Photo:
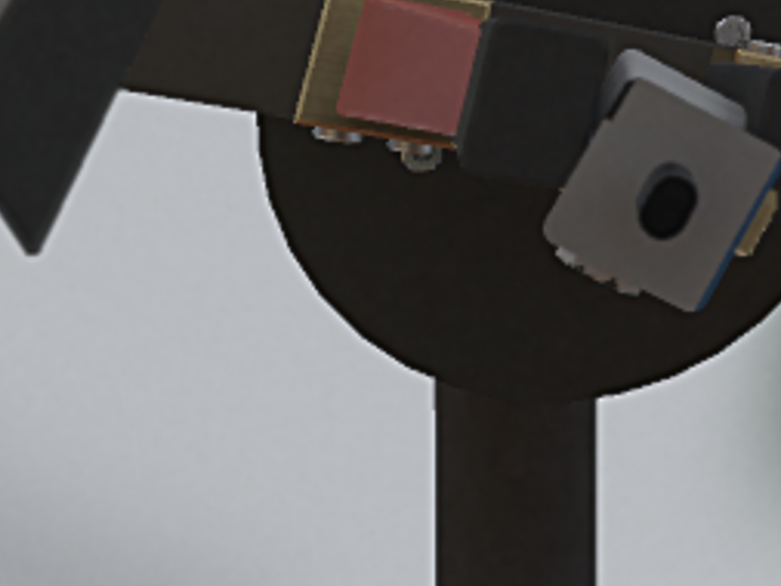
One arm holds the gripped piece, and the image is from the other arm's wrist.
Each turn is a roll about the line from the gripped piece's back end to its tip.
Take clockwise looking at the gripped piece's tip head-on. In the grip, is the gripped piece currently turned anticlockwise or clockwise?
Clockwise
